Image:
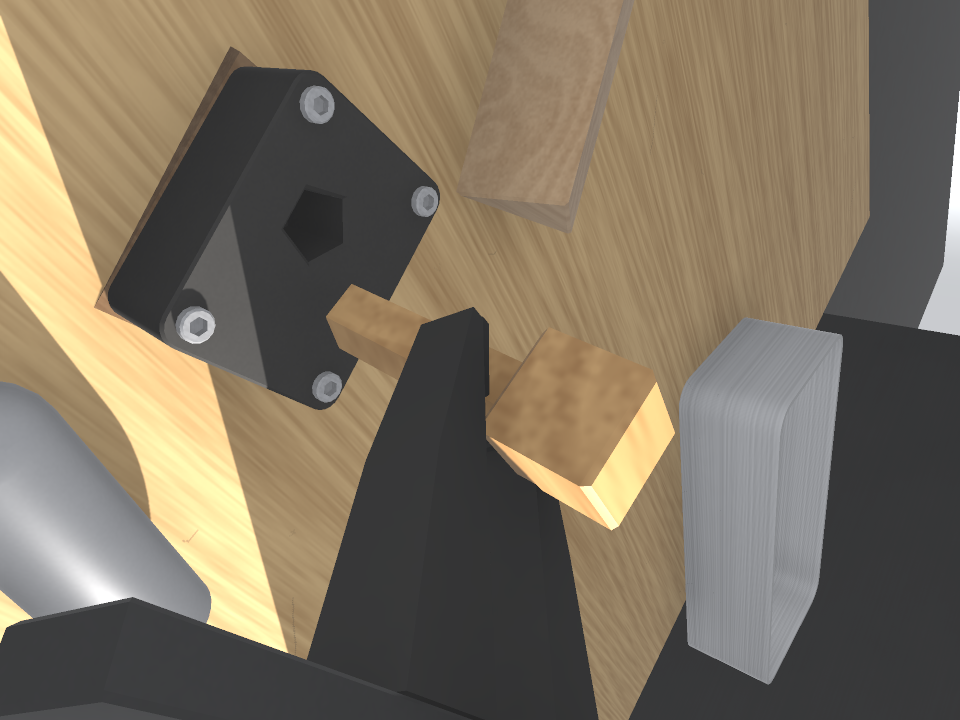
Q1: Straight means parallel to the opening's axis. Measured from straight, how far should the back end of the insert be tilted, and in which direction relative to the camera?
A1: 4°, toward the camera

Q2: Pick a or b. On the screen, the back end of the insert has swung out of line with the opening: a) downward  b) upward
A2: a

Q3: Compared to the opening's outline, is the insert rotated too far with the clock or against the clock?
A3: with

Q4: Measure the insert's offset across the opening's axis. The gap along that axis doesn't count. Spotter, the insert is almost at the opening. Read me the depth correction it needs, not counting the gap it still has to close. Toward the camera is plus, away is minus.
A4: +6.2 mm

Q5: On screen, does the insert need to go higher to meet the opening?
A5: Yes

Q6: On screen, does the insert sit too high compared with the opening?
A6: No

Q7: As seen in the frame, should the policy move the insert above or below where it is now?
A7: Above
